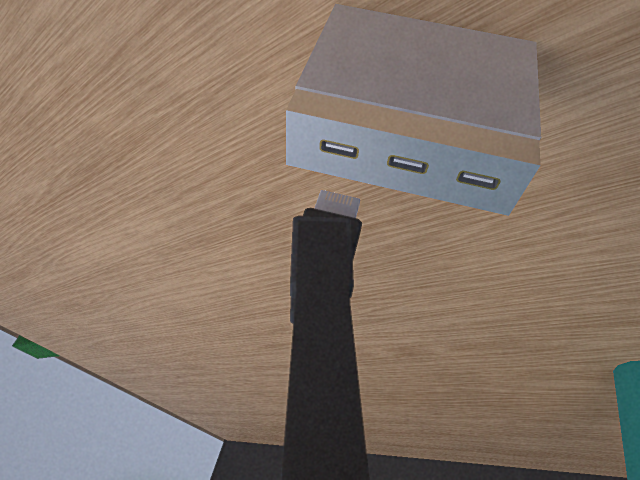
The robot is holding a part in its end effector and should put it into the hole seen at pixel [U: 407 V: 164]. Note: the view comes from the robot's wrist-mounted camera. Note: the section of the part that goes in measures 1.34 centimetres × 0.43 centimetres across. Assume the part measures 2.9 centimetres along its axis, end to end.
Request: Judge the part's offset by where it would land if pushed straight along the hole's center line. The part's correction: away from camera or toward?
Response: Away from the camera.
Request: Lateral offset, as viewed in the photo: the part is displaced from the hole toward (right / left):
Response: Left
